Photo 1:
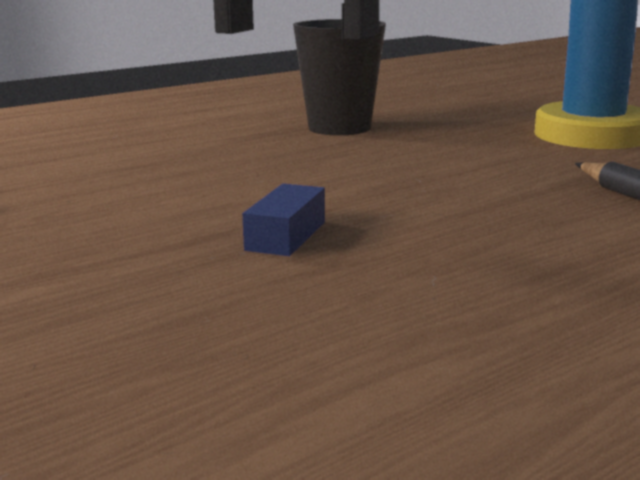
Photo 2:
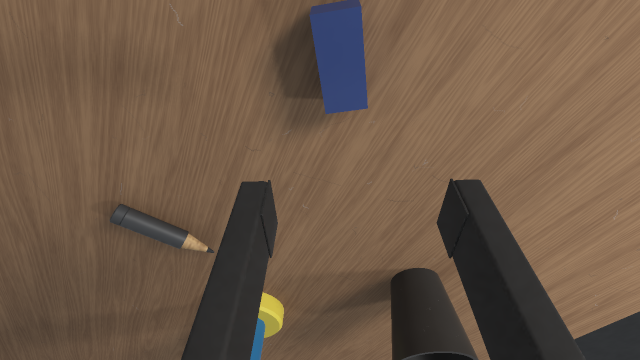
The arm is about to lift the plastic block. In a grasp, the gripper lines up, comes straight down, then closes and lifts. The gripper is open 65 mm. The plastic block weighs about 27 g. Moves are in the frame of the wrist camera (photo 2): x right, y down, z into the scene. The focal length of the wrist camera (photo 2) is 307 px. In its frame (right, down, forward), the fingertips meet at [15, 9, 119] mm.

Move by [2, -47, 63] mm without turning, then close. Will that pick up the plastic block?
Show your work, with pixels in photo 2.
Open fingertips: [293, 116] and [403, 114]
Their height above the table: 27 mm
Way in: clear.
Between the pads: nothing. They close 6 mm short of it.
Answer: No
